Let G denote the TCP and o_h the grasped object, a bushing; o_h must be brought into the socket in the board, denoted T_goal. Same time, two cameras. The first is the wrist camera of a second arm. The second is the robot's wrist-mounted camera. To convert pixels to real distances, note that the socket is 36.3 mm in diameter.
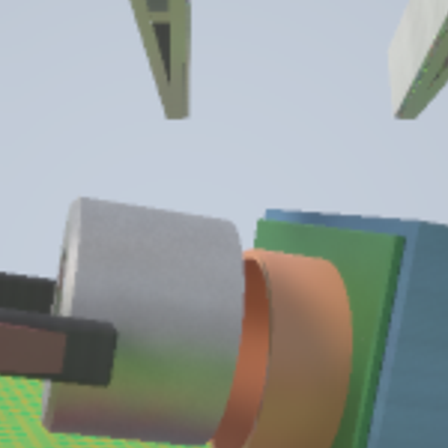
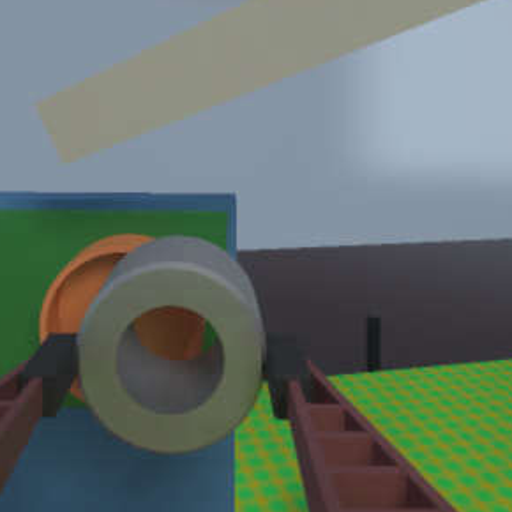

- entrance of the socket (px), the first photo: (235, 357)
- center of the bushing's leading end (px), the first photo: (209, 332)
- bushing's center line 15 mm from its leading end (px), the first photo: (116, 320)
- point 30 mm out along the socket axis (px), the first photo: (68, 337)
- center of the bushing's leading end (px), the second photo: (177, 315)
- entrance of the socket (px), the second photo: (121, 327)
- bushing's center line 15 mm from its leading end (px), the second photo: (173, 341)
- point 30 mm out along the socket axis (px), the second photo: (99, 384)
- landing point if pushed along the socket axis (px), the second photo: (179, 303)
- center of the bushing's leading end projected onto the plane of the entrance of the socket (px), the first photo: (262, 339)

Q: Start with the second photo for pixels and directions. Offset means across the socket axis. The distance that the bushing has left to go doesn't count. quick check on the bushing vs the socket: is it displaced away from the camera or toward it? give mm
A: toward the camera, 10 mm

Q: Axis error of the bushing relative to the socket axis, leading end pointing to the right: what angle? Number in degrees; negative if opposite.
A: 0.2
